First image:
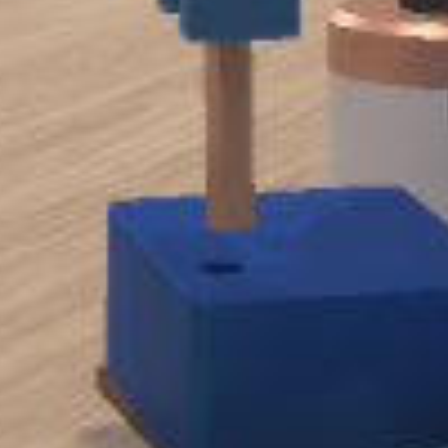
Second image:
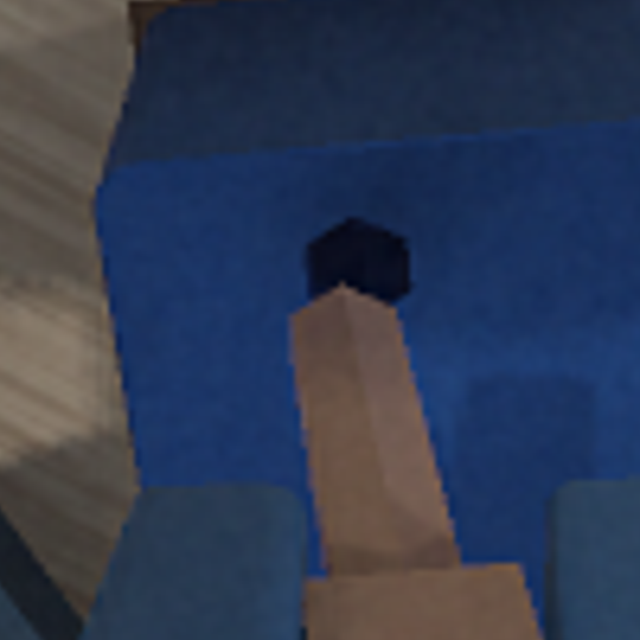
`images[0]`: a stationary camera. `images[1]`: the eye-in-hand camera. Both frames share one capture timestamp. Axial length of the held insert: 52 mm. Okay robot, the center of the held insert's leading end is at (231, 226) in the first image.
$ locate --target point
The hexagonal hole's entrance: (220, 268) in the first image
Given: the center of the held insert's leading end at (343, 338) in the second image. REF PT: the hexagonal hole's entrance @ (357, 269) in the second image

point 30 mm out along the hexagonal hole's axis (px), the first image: (224, 89)
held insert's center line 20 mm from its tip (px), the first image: (228, 104)
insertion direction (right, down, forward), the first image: [-0.02, 0.94, 0.34]
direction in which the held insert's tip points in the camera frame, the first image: [0.02, 0.97, 0.23]
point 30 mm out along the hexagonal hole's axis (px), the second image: (348, 508)
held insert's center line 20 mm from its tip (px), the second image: (376, 496)
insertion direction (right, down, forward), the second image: [0.01, -0.37, 0.93]
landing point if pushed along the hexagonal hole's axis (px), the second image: (346, 288)
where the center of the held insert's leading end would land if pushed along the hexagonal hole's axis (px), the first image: (230, 269)

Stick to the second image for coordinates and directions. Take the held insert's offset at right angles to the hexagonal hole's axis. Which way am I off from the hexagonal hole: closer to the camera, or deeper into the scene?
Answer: Deeper into the scene.

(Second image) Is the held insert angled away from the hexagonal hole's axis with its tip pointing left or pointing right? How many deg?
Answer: 6.7 degrees left

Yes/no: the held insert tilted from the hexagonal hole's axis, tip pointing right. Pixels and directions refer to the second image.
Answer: no

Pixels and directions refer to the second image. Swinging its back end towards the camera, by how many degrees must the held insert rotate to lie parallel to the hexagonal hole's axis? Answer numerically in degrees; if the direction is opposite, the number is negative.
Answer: -1.5

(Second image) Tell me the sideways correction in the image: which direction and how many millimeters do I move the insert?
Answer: Right, 1 mm

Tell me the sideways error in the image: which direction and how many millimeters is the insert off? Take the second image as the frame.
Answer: Left, 1 mm

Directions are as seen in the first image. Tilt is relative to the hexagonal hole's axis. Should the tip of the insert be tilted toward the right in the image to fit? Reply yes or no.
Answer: no

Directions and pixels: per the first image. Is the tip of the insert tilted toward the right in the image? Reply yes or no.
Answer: yes
